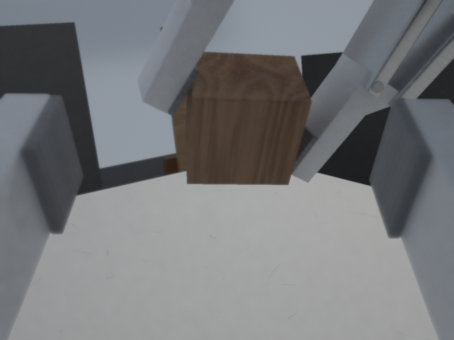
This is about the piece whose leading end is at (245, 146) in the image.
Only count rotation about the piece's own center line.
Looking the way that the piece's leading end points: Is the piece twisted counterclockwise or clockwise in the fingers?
Clockwise

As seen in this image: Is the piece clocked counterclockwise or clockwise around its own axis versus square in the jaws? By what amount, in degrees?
Counterclockwise, 30 degrees

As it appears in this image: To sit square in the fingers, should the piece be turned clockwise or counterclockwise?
Clockwise
